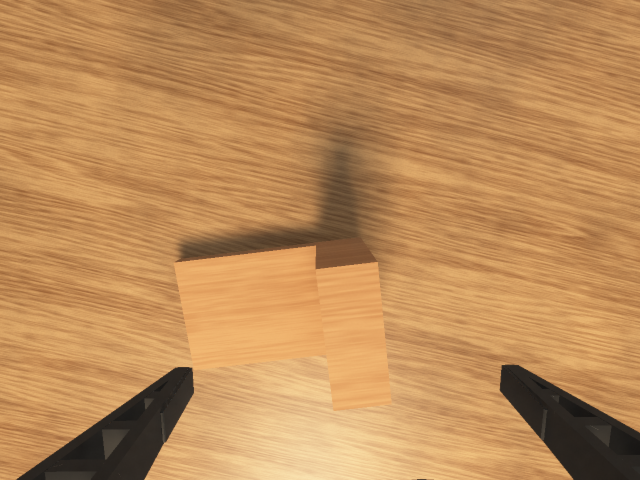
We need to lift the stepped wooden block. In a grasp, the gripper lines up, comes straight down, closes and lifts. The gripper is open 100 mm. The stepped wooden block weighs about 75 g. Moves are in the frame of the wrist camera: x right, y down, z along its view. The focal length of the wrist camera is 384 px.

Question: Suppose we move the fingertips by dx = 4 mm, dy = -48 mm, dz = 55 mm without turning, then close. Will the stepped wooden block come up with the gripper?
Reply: No.
